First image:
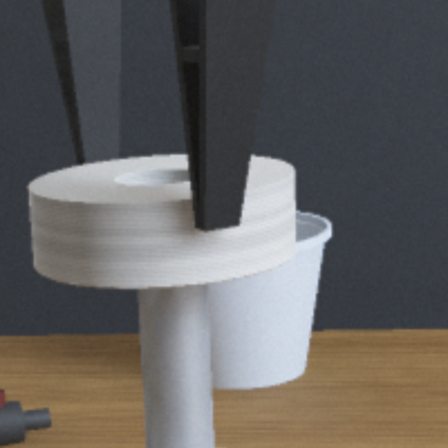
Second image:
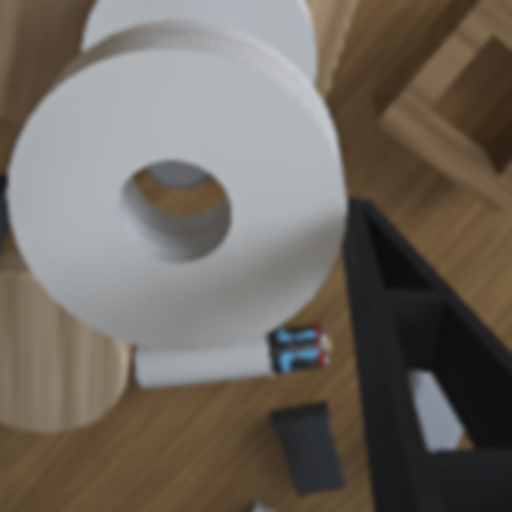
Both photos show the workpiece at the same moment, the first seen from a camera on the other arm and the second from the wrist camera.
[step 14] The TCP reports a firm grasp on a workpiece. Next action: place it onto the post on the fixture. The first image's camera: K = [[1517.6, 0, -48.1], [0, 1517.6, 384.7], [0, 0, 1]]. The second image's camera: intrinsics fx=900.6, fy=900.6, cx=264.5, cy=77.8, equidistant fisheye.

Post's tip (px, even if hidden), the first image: [171, 256]
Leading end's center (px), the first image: [163, 257]
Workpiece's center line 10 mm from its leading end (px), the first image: [160, 198]
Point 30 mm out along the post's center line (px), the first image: [163, 79]
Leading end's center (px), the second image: [183, 169]
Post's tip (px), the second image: [179, 156]
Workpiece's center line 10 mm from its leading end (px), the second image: [177, 200]
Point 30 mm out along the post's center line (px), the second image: [157, 264]
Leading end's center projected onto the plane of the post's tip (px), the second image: [183, 167]
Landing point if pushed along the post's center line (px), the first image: [163, 259]

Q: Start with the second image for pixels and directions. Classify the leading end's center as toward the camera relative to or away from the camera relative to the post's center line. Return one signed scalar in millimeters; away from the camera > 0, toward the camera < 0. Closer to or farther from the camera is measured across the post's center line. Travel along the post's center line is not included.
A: 2

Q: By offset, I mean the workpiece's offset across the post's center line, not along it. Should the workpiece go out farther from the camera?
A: No

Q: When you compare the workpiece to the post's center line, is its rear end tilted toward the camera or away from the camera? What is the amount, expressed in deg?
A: 0°
